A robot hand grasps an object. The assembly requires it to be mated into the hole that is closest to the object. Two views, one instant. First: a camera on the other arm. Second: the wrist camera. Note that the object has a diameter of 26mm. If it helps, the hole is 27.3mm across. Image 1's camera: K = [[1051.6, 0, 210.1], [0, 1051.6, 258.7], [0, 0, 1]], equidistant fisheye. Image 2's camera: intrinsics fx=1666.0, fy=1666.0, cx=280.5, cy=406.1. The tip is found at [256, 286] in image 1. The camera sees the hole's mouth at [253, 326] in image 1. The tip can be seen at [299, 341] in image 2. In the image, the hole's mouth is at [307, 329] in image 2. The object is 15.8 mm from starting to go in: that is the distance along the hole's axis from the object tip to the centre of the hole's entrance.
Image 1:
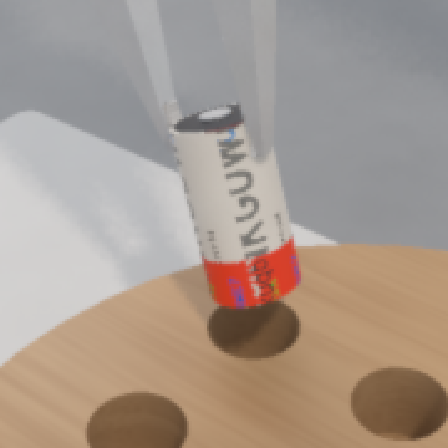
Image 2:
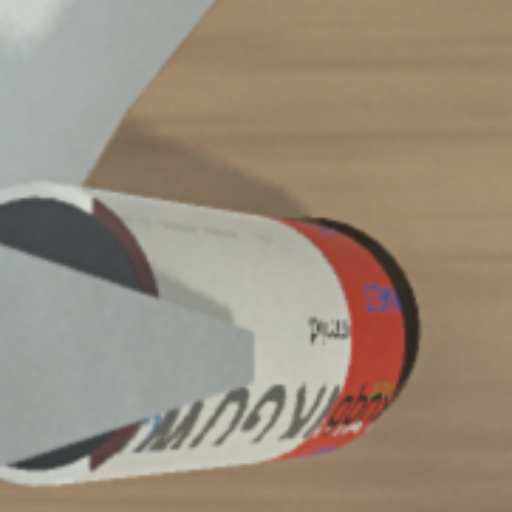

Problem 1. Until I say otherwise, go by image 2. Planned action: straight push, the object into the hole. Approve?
Not yet. Tilt the object's back end 20° right and 5° toward the bottom of the picture, pivoting on its tip. Move the object 1 mm left. Then guide it straight in.

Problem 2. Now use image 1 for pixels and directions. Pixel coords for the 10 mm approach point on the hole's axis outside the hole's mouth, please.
[253, 300]

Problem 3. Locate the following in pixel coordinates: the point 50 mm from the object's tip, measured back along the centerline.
[216, 117]

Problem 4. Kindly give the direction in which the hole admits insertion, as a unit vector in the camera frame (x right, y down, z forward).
[0.04, 0.77, 0.63]

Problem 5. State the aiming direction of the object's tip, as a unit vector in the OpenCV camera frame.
[0.23, 0.90, 0.36]

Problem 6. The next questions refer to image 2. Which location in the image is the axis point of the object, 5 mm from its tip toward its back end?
[278, 340]

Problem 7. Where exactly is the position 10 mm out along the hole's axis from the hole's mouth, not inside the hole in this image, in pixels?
[296, 337]

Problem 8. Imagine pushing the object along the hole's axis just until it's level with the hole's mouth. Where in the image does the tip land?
[316, 328]

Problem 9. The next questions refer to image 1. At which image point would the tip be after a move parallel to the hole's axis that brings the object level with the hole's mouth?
[256, 327]
